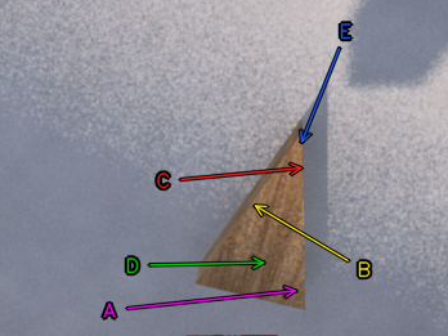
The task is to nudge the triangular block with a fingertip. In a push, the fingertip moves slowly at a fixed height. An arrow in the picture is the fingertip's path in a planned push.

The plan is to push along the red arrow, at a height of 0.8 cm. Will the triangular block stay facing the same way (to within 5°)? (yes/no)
no
